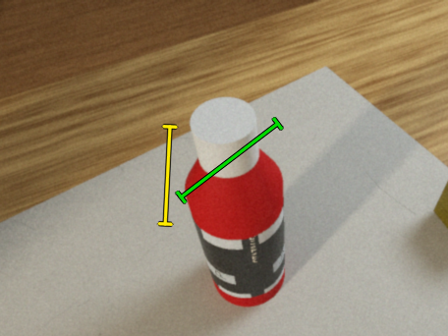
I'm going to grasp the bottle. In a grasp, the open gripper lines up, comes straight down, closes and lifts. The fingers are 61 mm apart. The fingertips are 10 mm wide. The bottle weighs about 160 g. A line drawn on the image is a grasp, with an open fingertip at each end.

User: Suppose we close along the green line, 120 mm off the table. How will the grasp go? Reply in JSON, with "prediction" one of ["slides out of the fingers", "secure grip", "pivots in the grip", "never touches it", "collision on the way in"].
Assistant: {"prediction": "secure grip"}
